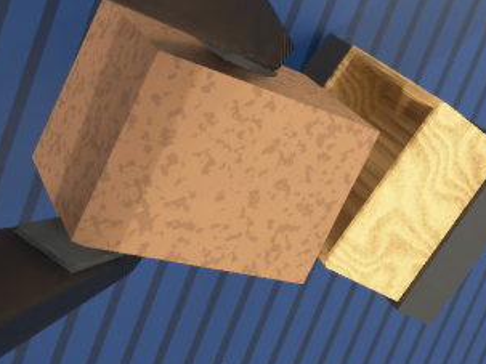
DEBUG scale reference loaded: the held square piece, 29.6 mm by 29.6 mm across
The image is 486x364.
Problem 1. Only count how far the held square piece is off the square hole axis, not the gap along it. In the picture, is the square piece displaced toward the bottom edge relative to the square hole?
Yes

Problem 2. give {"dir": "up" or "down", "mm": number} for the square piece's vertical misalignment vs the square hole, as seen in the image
{"dir": "down", "mm": 7.8}

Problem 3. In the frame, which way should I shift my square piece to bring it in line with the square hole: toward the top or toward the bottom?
top

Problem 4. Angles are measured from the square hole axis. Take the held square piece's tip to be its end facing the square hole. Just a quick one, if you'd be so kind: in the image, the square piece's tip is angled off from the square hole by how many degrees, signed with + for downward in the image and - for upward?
-11°

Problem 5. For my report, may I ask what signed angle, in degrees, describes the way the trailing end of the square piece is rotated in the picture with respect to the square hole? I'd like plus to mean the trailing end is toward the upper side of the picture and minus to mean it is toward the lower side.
-11°

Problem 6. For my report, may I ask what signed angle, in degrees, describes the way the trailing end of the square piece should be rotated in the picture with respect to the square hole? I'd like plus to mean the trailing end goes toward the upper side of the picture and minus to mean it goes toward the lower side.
+11°
